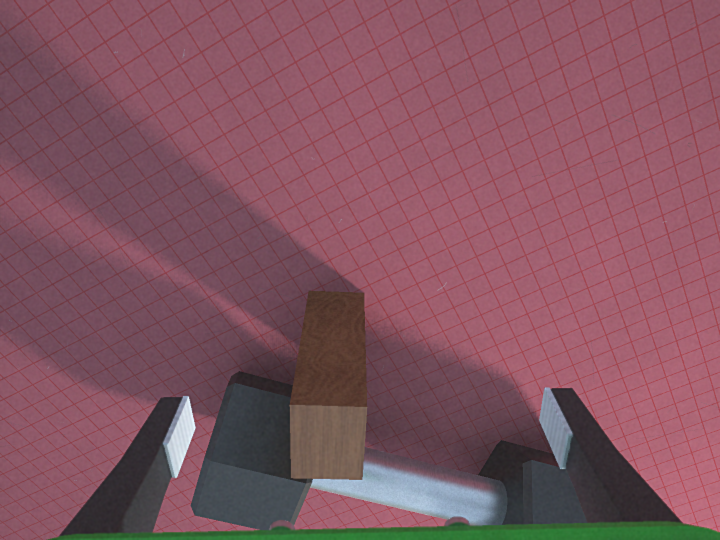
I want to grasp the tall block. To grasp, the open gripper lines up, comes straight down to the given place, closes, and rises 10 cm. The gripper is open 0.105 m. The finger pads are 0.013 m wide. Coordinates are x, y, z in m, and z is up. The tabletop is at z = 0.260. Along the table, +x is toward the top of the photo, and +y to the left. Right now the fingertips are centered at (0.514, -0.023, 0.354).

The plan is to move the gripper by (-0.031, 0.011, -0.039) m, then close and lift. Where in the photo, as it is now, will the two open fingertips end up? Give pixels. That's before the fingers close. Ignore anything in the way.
(202, 405) and (470, 399)

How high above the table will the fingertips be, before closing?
0.055 m

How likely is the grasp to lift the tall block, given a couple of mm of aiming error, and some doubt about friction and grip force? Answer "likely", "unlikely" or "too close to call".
likely

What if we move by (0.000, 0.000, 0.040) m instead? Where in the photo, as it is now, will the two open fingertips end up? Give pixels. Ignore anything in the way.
(145, 528) and (594, 518)

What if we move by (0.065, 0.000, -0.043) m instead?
(200, 160) and (530, 152)

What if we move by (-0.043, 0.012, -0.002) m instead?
(177, 507) and (485, 500)

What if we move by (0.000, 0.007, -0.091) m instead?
(231, 273) and (463, 267)

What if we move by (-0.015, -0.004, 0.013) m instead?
(199, 481) and (560, 473)
